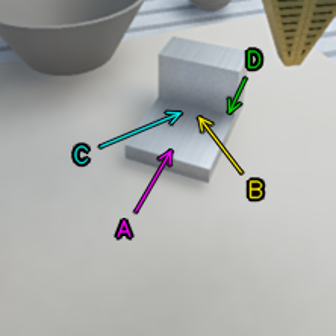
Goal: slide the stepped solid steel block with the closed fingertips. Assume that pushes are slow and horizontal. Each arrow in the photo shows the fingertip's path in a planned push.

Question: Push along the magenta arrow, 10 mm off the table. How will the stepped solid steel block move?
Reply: It slides along with almost no turn.
